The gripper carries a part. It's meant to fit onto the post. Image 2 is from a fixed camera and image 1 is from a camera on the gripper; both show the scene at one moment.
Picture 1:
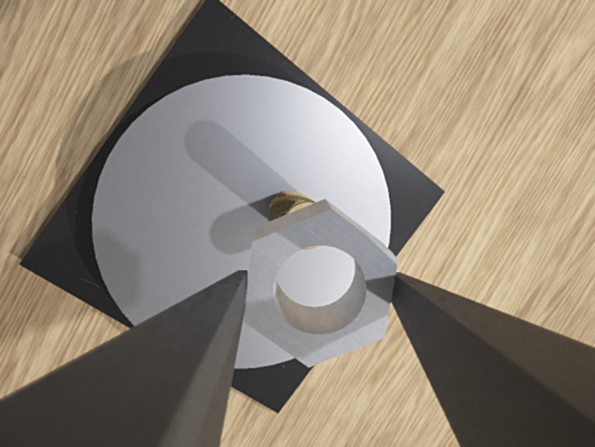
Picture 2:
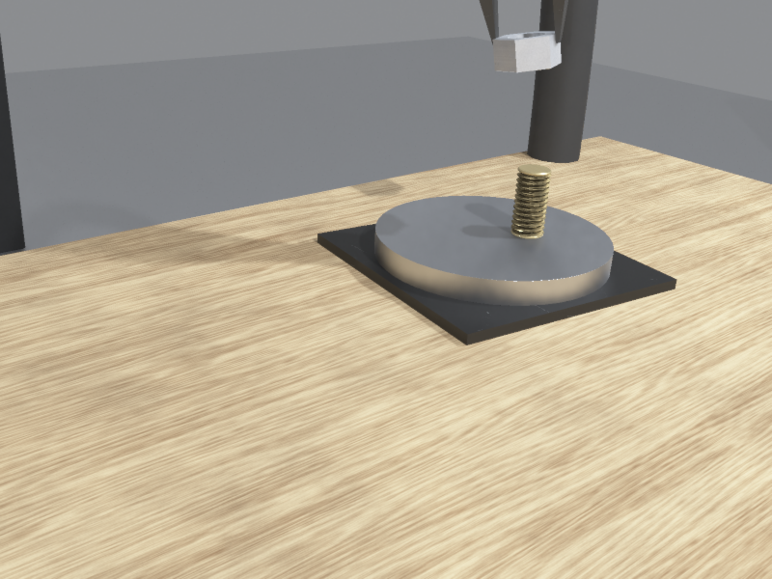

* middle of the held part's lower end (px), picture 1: (315, 269)
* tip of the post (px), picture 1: (307, 226)
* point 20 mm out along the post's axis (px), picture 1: (317, 234)
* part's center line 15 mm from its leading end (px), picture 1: (318, 284)
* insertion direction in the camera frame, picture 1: [-0.19, -0.19, 0.96]
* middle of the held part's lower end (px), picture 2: (528, 67)
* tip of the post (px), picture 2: (534, 168)
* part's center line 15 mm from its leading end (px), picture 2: (526, 44)
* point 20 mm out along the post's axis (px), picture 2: (538, 140)
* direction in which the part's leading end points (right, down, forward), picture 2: [0.11, 0.93, 0.35]
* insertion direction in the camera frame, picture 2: [-0.05, 0.91, 0.40]
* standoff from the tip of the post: 68.1 mm
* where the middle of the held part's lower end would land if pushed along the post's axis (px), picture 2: (516, 166)
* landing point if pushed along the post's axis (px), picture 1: (280, 227)
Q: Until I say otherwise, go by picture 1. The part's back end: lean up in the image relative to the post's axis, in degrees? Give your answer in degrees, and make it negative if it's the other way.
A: -0.2
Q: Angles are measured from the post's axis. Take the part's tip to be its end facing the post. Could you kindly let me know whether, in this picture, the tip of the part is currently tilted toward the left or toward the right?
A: The tip is tilted toward the right.
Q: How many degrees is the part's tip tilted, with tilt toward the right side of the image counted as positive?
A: 9.9°
